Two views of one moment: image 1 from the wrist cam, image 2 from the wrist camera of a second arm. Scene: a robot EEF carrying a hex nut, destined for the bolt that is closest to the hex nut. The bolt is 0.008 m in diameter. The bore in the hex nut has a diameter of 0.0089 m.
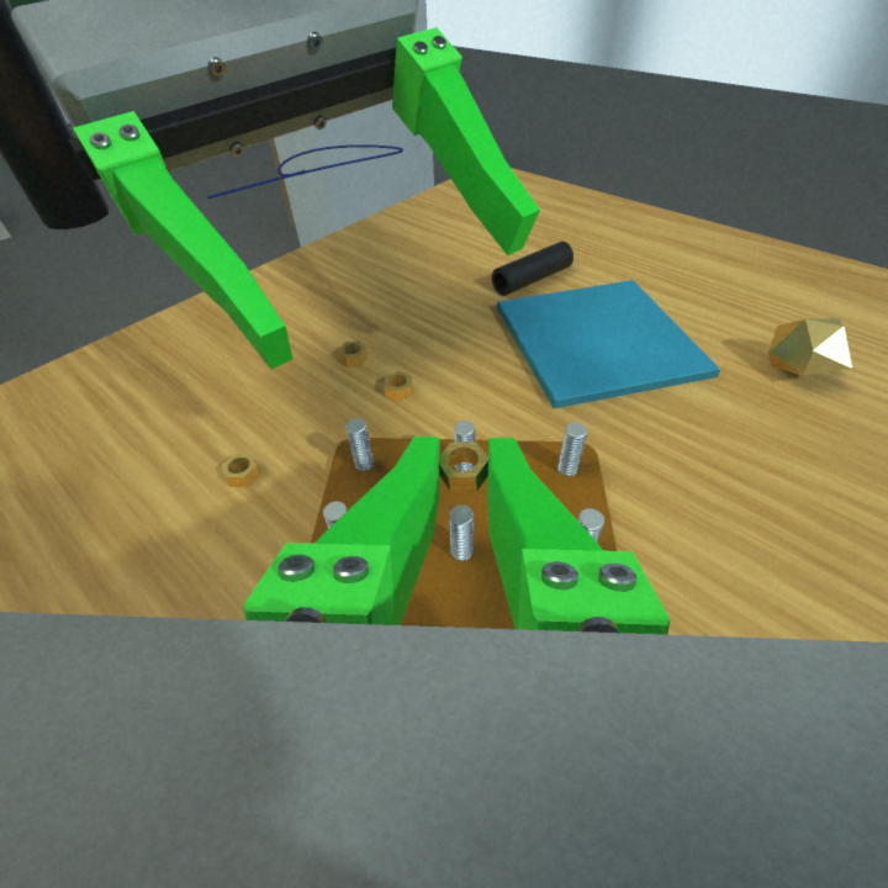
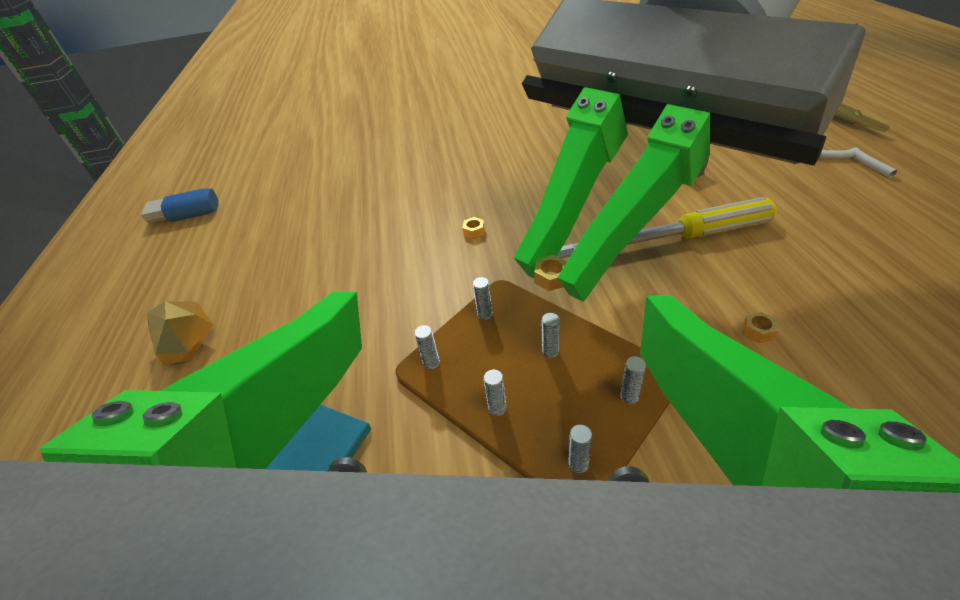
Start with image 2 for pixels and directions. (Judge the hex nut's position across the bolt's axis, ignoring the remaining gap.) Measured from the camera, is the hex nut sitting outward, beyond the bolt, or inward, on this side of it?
Outward
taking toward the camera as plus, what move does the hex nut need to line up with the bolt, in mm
+1.9 mm
